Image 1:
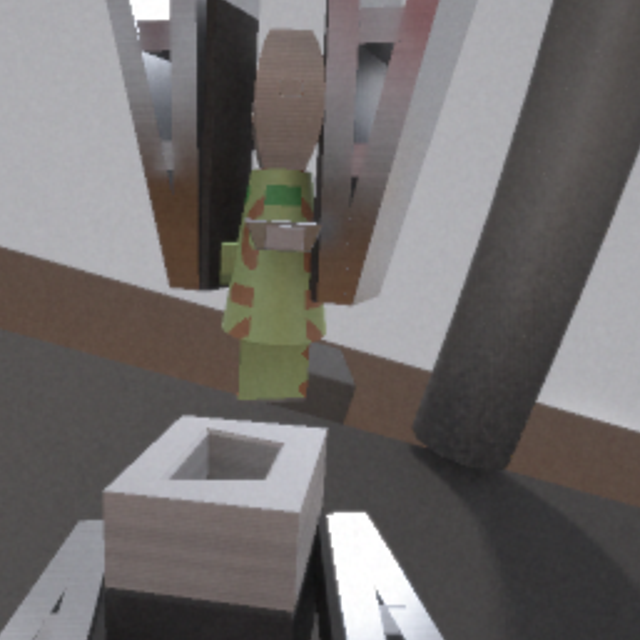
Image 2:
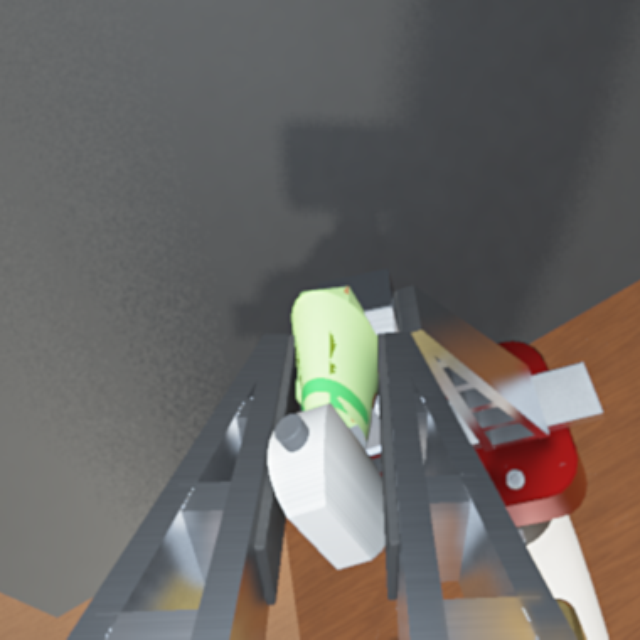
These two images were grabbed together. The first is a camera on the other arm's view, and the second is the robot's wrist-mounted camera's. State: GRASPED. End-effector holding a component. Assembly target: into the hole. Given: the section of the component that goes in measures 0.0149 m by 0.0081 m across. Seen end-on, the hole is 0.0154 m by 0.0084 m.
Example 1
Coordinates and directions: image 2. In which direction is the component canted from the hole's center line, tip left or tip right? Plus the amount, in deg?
0°
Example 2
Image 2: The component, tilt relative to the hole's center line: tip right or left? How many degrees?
0°
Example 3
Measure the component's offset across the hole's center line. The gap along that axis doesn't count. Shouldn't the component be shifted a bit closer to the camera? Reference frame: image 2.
No
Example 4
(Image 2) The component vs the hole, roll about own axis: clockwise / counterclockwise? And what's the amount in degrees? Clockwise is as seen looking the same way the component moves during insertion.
12° counterclockwise
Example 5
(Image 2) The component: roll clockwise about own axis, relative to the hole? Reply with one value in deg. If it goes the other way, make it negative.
-12
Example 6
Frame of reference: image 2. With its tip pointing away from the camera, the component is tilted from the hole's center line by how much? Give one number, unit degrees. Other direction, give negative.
0
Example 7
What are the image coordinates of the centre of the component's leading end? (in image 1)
(270, 390)
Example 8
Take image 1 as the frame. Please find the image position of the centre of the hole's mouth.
(230, 455)
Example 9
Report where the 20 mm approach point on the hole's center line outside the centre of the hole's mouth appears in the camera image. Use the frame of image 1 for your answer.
(237, 248)
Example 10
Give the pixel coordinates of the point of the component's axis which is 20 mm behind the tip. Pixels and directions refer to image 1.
(278, 226)
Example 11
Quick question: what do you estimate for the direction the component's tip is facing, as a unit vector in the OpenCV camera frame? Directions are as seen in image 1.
[-0.05, 0.97, 0.24]
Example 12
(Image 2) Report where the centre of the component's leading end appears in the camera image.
(340, 312)
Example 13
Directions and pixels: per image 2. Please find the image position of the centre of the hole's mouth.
(366, 387)
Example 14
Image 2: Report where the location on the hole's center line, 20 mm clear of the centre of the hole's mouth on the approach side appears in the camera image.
(367, 476)
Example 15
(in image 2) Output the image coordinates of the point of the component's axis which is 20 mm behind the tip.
(337, 399)
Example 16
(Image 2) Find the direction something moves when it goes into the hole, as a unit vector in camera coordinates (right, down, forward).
[-0.03, -0.51, 0.86]
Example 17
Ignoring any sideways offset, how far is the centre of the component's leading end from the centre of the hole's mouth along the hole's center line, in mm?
1.5 mm
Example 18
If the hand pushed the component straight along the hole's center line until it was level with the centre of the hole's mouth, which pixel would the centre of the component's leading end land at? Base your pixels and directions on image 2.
(341, 307)
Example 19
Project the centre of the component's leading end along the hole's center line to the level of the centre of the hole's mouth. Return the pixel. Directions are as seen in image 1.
(270, 402)
